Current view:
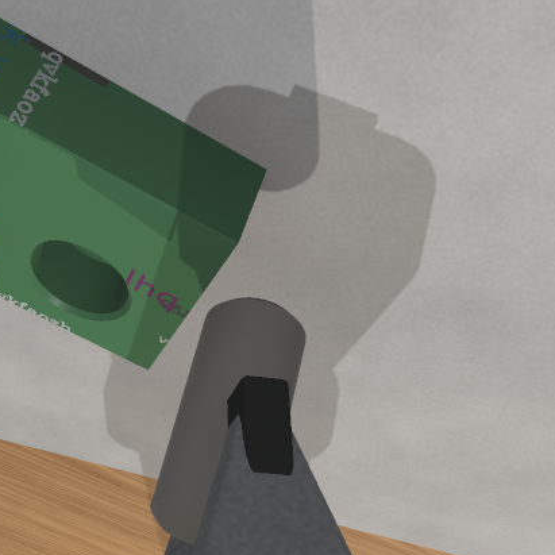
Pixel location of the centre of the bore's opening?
[77, 282]

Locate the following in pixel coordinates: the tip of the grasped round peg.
[256, 323]

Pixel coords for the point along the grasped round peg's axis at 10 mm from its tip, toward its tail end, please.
[245, 367]

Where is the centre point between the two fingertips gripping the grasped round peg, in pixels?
[230, 426]

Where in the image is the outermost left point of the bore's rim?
[28, 261]

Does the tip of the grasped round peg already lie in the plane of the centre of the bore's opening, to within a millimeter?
Yes

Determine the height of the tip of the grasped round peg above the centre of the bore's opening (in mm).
0.7

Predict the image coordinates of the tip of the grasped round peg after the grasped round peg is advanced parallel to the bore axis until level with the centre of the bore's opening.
[257, 320]

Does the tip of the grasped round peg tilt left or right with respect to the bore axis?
Left

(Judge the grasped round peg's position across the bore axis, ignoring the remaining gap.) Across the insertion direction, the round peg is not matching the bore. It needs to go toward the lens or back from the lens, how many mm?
Back from the lens, 12.9 mm.

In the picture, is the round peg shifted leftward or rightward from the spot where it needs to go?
It's shifted rightward.
